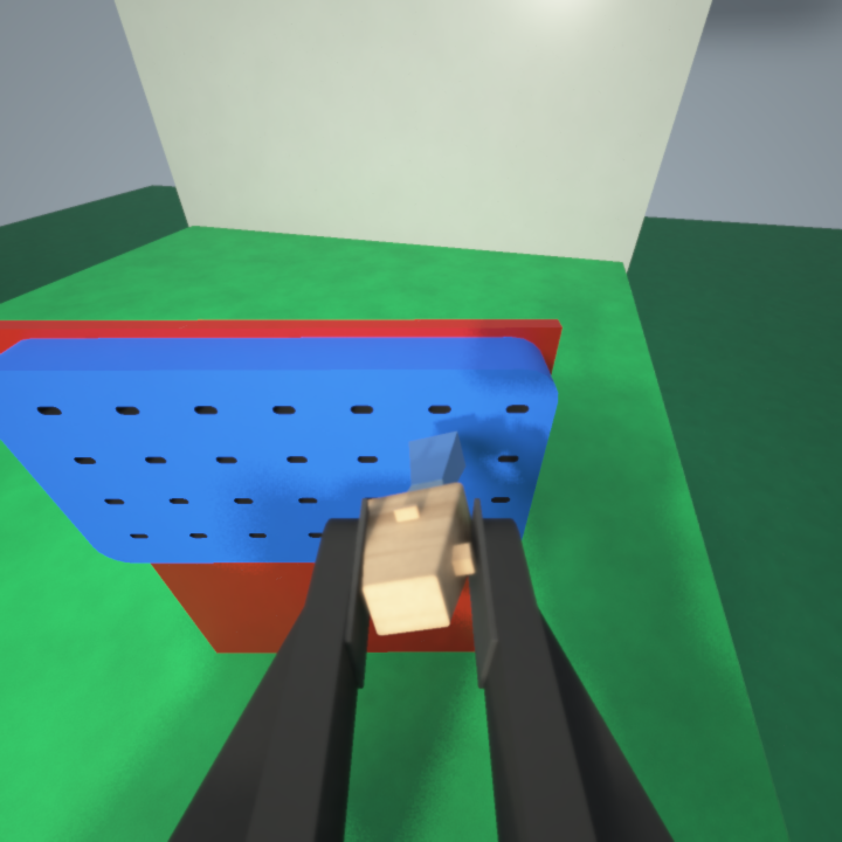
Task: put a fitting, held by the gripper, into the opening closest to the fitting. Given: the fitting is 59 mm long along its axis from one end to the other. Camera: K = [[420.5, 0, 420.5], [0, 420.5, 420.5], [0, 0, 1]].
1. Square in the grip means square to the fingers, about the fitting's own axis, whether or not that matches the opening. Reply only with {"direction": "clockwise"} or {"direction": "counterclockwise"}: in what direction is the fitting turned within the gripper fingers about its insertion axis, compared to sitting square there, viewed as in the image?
{"direction": "counterclockwise"}
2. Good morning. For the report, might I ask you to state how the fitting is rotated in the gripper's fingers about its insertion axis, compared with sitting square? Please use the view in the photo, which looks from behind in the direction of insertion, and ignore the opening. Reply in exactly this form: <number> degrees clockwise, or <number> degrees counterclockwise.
14 degrees counterclockwise
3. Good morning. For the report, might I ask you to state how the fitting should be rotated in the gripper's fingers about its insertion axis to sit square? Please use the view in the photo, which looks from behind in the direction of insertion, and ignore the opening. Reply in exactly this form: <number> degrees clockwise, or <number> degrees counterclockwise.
14 degrees clockwise
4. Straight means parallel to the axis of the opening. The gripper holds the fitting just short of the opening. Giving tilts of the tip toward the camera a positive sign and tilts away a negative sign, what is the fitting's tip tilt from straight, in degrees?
-24°
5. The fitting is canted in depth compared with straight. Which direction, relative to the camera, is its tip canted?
Away from the camera
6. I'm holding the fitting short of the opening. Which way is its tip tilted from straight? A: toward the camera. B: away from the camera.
B
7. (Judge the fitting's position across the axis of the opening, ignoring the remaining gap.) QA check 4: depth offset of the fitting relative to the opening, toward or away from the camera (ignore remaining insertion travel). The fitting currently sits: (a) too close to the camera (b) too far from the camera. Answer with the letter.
b
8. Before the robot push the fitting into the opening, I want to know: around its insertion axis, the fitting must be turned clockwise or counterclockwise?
Clockwise
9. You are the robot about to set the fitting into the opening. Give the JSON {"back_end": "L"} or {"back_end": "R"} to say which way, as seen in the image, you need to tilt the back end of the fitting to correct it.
{"back_end": "R"}
